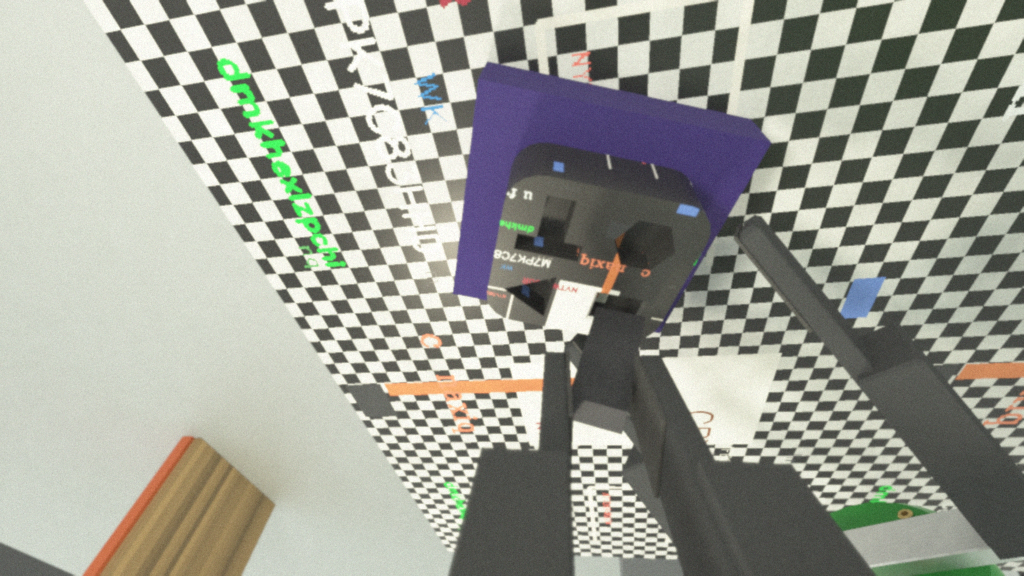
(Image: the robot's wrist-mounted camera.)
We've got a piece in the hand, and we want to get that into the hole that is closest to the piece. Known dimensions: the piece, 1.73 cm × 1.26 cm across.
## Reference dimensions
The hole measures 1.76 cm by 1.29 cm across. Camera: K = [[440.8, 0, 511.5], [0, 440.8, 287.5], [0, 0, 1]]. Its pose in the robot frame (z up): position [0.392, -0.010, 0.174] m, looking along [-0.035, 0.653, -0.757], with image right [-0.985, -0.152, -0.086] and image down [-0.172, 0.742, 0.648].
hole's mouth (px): (615, 310)
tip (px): (619, 324)
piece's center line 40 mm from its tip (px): (595, 415)
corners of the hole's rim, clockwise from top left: (598, 293), (643, 302), (631, 325), (588, 317)
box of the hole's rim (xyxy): [588, 293, 643, 325]
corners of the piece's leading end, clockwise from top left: (596, 306), (645, 316), (640, 340), (594, 330)
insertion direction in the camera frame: [0.09, -0.65, 0.76]
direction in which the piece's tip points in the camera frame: [0.34, -0.64, 0.69]
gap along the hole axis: 9 mm
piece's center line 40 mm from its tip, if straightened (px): (632, 419)
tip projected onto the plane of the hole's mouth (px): (616, 307)
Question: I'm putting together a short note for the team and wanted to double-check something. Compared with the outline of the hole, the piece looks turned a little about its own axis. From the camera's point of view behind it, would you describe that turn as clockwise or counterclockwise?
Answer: Counterclockwise
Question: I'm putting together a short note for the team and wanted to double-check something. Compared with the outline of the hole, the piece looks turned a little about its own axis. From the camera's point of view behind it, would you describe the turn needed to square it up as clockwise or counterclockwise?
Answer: Clockwise
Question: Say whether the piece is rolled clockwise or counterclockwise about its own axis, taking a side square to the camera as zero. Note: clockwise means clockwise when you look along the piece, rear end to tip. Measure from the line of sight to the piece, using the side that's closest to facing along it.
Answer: counterclockwise
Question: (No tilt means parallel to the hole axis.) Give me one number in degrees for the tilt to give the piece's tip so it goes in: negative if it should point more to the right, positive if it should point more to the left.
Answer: +15°
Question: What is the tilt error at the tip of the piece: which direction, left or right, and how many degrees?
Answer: Right, 15°
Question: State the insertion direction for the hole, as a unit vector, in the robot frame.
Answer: [0.00, 0.00, -1.00]
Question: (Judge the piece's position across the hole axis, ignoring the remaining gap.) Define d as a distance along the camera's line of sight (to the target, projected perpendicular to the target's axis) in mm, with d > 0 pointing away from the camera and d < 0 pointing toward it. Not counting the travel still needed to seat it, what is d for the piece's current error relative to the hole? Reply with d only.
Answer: -1
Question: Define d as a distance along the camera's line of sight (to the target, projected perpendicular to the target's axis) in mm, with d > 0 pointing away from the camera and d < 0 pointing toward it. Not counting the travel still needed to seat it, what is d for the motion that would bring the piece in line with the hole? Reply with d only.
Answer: 1
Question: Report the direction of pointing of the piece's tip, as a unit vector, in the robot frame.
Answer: [-0.25, -0.08, -0.96]
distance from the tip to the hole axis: 2 mm
